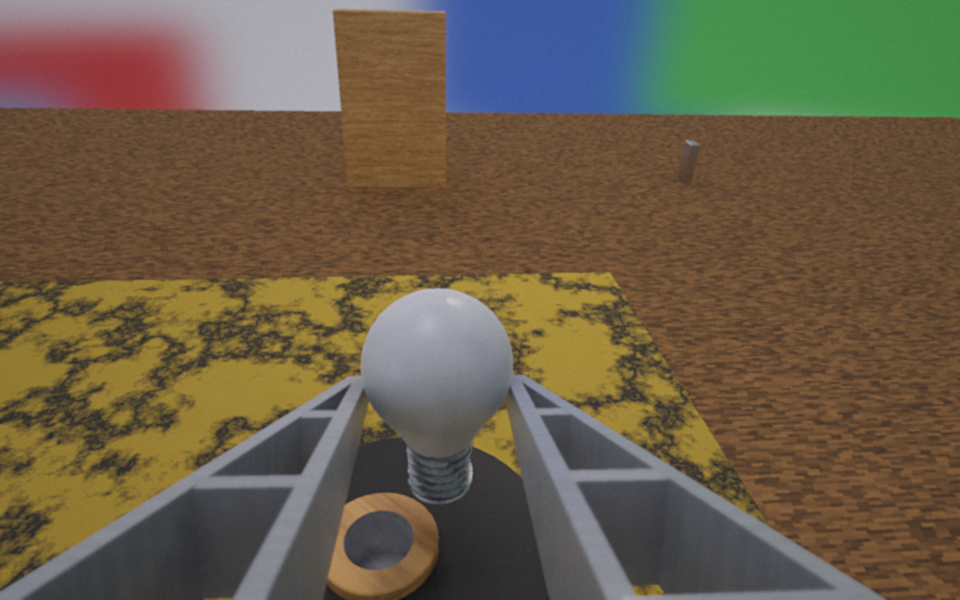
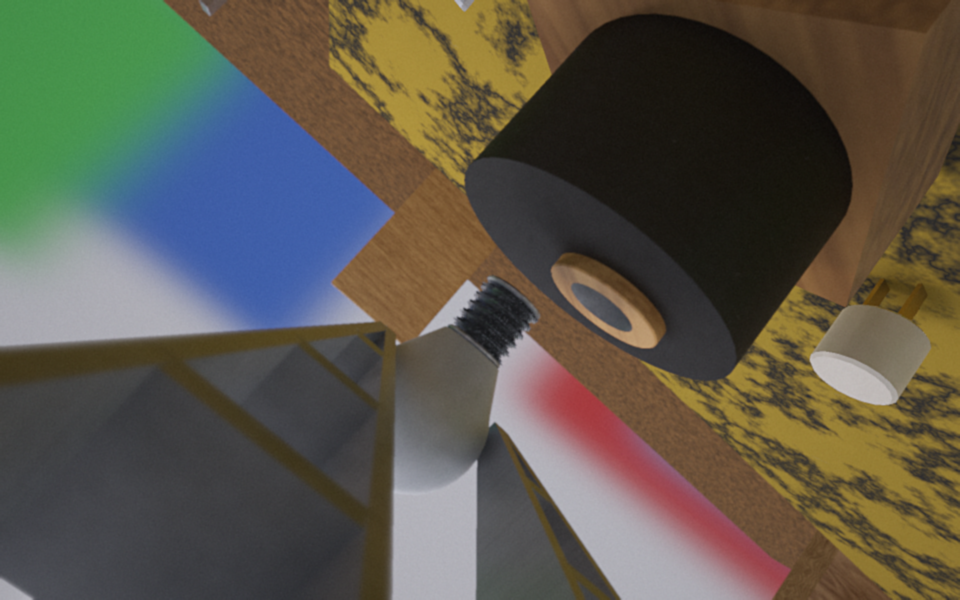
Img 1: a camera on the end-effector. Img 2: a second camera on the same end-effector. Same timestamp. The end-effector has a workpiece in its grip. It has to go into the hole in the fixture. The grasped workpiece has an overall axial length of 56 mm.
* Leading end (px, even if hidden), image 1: (440, 482)
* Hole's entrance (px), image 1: (378, 538)
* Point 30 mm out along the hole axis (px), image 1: (371, 453)
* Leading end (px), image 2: (515, 295)
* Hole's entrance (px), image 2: (601, 307)
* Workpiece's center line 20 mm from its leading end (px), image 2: (463, 357)
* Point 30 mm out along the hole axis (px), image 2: (523, 404)
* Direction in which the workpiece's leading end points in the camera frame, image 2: [0.63, -0.76, 0.16]
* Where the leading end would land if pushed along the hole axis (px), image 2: (541, 265)
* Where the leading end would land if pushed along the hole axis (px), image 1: (440, 508)
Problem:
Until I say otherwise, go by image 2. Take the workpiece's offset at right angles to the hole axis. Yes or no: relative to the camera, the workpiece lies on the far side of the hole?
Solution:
Yes
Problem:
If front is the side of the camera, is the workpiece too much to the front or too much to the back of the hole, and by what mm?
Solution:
Too much to the back, 3.5 mm.
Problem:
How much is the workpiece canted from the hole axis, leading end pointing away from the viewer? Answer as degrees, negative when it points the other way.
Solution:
-1
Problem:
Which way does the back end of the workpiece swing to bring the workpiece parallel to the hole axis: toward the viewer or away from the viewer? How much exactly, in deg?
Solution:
1° toward
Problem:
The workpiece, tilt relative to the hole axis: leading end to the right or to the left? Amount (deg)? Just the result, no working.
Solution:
0°
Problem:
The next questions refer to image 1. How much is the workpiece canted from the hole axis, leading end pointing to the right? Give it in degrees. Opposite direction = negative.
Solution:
1
